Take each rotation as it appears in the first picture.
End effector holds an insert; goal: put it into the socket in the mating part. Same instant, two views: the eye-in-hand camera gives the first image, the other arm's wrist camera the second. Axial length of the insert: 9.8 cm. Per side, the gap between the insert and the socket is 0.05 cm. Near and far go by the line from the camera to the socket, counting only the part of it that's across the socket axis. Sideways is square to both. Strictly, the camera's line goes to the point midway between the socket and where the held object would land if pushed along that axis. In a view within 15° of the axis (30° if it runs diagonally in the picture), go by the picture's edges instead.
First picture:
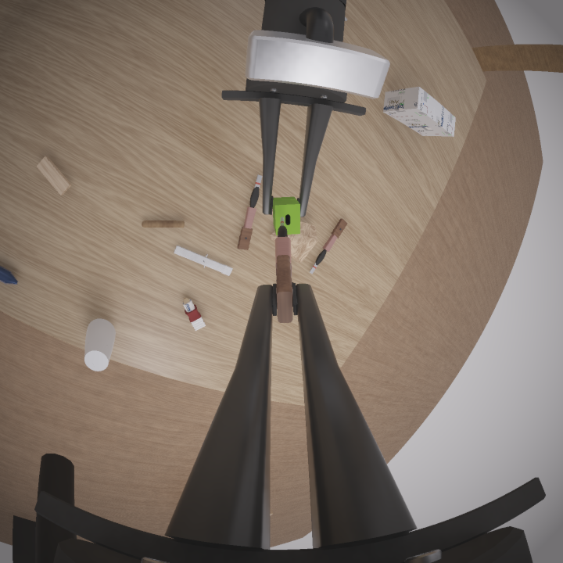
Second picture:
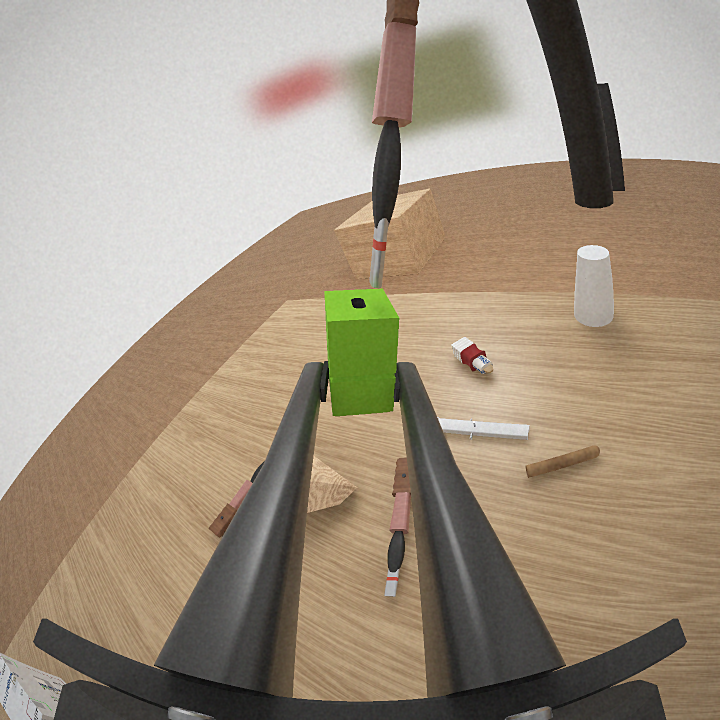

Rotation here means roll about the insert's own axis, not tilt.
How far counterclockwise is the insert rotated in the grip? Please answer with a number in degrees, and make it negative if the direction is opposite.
0
